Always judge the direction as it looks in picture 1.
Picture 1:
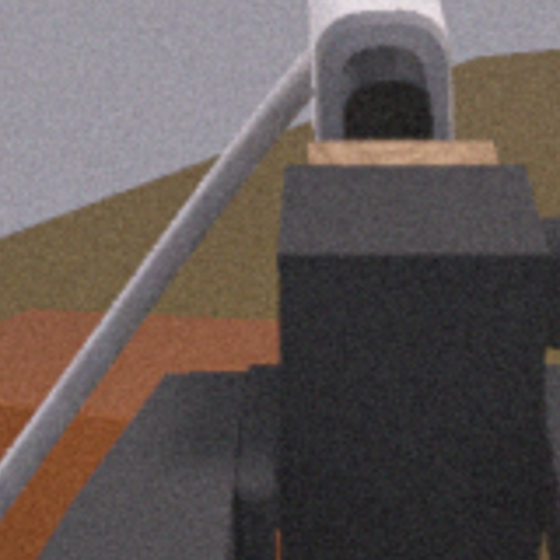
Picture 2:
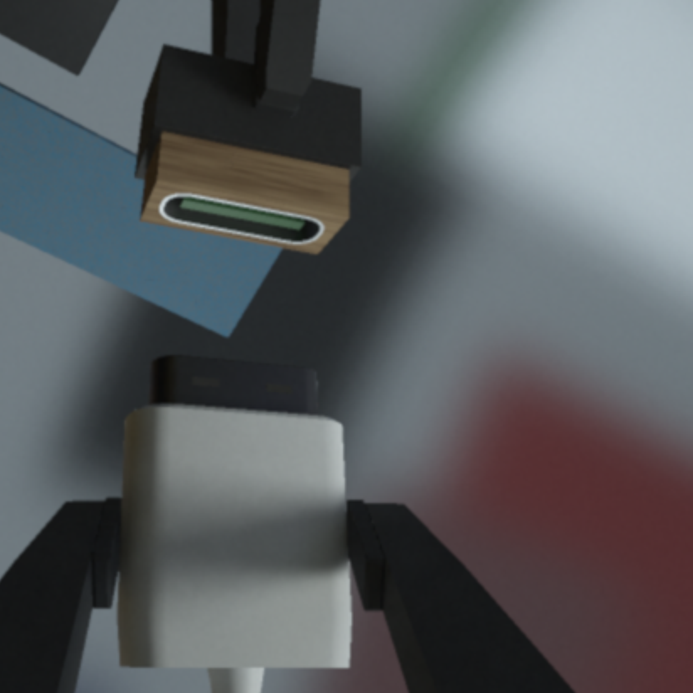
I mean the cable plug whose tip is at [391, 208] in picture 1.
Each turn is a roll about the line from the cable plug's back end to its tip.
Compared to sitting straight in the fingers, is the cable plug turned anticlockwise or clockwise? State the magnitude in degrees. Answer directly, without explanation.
anticlockwise, 17 deg

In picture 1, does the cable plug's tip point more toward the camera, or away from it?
toward
